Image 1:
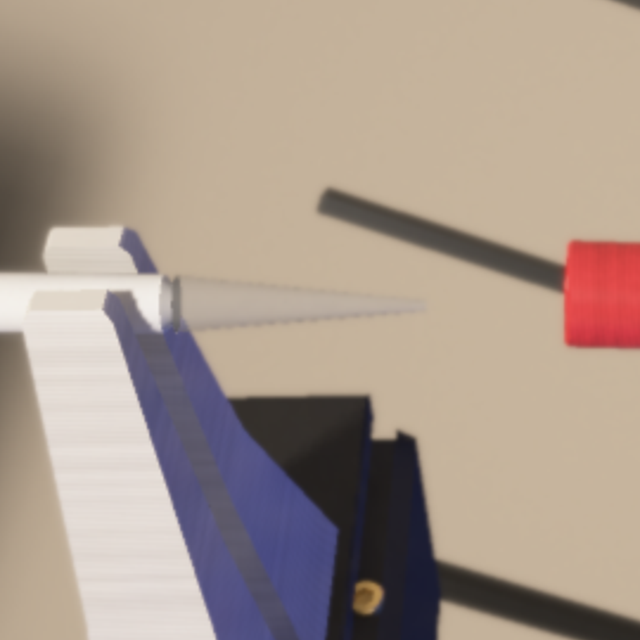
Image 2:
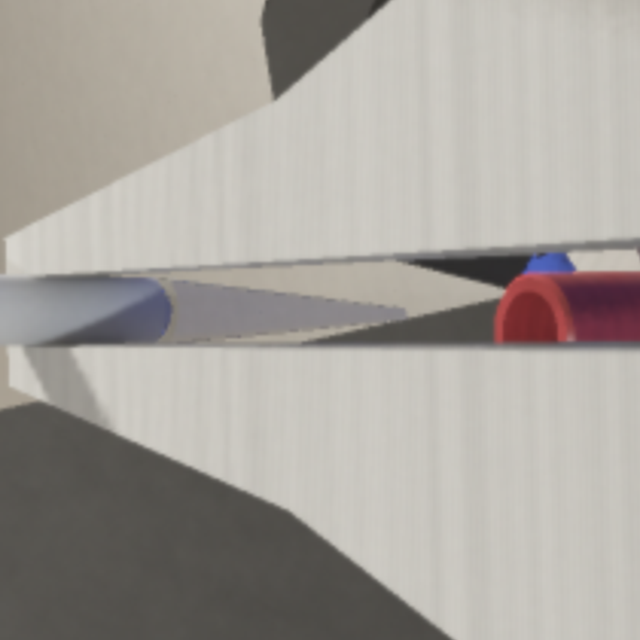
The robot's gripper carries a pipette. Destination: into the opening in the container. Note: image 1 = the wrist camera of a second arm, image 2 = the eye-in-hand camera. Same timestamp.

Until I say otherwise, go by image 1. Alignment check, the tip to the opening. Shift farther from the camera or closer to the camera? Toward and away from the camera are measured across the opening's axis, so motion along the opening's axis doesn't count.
farther
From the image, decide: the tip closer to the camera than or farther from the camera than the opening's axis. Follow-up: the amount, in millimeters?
1 mm closer
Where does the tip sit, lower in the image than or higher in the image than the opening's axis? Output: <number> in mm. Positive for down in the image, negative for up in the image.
1
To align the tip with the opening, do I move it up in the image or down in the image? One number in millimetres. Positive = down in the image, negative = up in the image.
-1
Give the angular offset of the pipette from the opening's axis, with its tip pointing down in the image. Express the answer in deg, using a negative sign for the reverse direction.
-1
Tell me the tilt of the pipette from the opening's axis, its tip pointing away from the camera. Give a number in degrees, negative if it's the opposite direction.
1
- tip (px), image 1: (426, 305)
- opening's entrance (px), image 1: (565, 293)
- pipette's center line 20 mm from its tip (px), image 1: (194, 303)
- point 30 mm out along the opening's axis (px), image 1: (225, 282)
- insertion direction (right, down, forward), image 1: [0.99, 0.03, 0.10]
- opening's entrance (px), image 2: (529, 333)
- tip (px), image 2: (403, 314)
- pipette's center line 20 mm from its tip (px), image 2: (179, 311)
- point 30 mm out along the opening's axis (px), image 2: (206, 344)
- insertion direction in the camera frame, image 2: [0.92, -0.02, 0.40]
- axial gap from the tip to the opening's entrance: 12 mm
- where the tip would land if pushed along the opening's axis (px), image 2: (530, 310)
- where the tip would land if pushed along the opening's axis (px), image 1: (565, 309)
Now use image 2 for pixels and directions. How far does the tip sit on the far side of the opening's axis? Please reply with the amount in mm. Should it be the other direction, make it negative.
0
